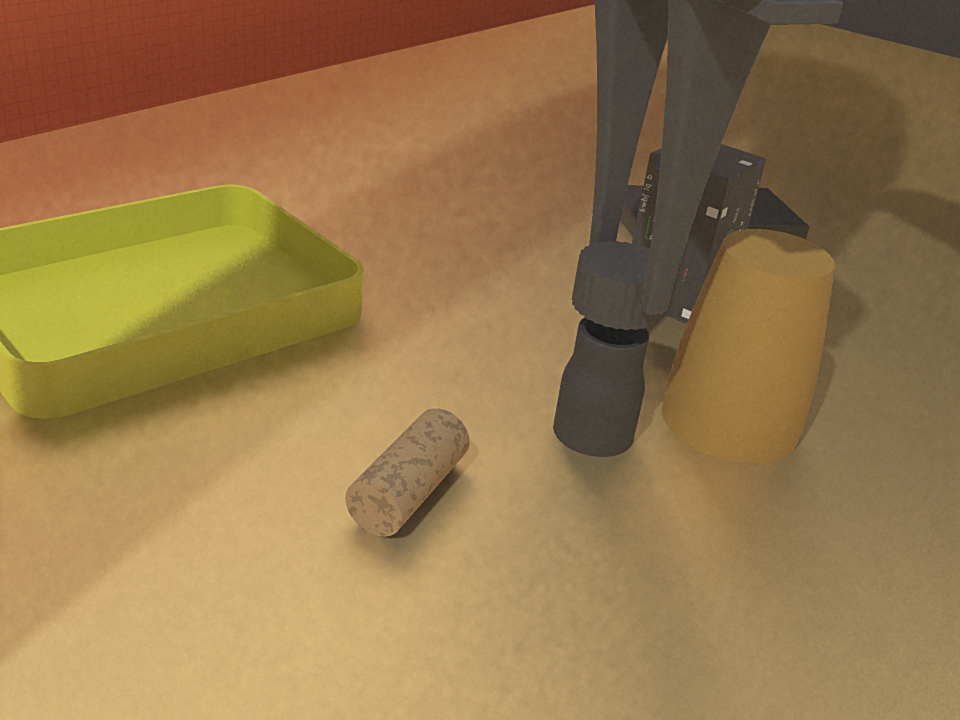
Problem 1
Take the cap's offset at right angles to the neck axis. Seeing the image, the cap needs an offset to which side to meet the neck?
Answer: The right
